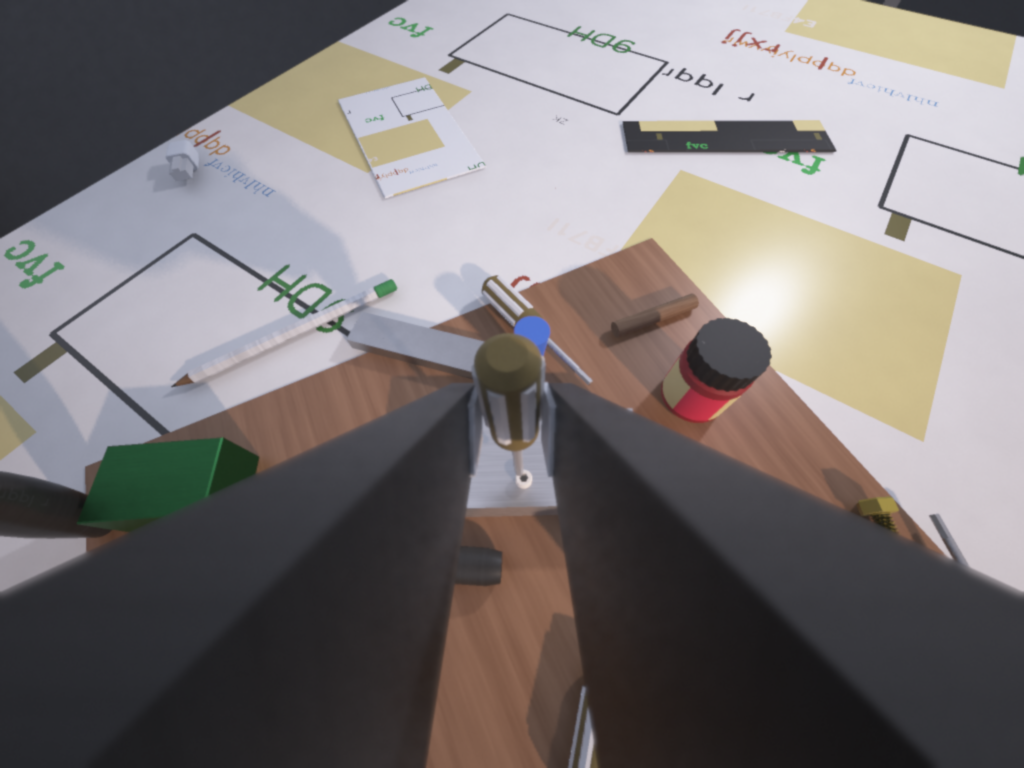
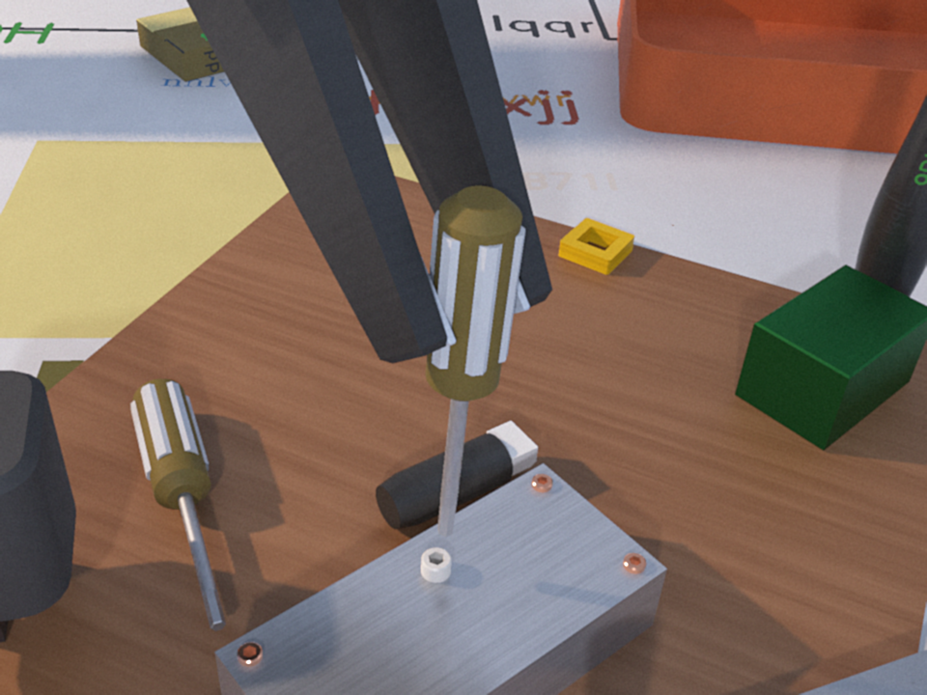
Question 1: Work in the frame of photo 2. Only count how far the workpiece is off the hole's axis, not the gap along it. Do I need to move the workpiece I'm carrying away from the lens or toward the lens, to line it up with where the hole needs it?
I need to move it toward the lens.

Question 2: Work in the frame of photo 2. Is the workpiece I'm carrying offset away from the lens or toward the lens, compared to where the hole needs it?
It's offset away from the lens.

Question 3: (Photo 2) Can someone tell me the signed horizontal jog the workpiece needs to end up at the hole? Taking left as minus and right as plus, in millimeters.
-1.6 mm

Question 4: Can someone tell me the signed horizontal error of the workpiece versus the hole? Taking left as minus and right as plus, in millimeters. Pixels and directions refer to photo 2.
+1.6 mm

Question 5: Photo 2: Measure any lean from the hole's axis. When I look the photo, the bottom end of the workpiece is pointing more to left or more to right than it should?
left

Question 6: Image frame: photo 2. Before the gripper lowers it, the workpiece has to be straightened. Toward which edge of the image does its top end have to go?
Left

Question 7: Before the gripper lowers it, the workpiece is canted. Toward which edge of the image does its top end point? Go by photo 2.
Right
